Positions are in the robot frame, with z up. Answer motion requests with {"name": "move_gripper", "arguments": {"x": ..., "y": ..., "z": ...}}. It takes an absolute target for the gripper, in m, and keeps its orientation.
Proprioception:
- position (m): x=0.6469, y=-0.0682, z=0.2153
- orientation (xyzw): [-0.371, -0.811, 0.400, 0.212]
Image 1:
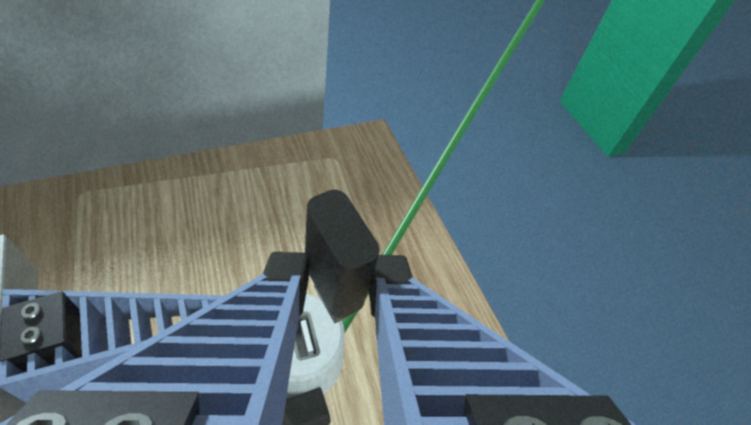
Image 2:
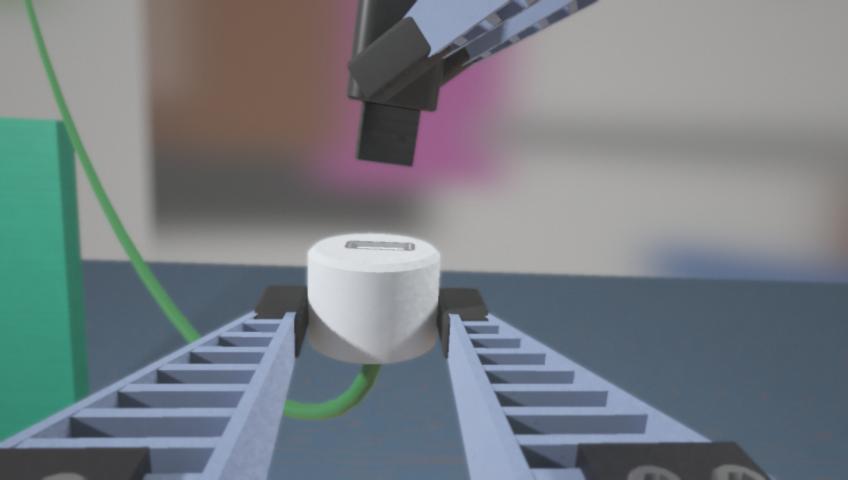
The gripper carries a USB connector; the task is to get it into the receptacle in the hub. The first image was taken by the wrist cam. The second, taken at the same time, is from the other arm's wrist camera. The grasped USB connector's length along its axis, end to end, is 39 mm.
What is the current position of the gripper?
x=0.6469, y=-0.0682, z=0.2153
